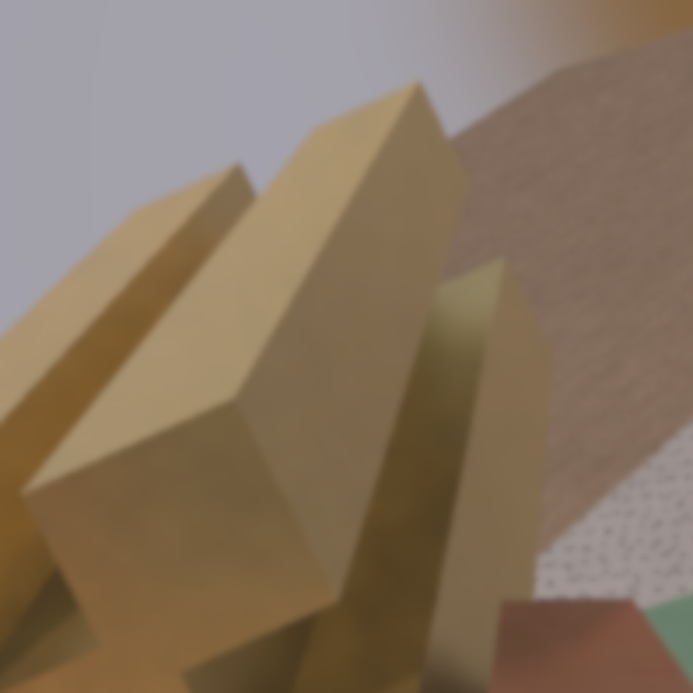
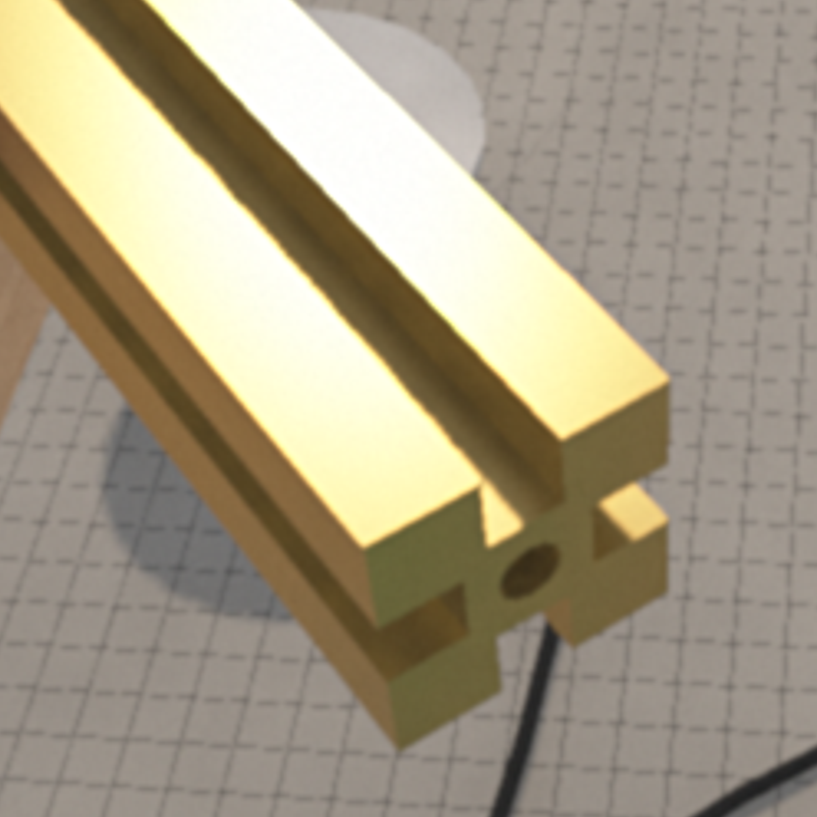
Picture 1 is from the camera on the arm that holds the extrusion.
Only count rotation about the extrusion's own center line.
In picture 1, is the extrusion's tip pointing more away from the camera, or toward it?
away
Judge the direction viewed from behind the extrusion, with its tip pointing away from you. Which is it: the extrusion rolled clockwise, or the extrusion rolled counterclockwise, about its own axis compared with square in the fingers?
counterclockwise
